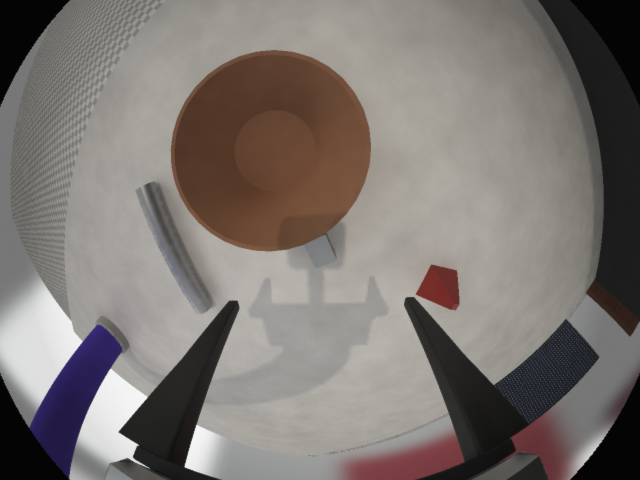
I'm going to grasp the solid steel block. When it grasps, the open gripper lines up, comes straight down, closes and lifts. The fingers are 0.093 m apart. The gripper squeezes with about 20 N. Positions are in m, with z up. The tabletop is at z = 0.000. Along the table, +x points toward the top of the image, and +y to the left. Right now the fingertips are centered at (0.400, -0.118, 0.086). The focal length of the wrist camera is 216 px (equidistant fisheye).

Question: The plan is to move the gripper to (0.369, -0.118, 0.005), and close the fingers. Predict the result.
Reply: The fingers miss it, and close on air.

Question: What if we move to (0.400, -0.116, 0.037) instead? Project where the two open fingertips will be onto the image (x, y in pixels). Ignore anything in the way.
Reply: (255, 262) and (380, 260)

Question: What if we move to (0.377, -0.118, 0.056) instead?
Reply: (257, 302) and (385, 300)

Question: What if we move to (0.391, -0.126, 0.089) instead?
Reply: (252, 320) and (415, 314)

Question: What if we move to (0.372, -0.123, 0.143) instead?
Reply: (234, 421) and (431, 413)

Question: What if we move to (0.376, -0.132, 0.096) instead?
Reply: (265, 347) and (421, 339)

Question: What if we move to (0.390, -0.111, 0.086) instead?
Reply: (231, 315) and (390, 314)

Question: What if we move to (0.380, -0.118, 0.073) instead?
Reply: (250, 314) and (392, 312)
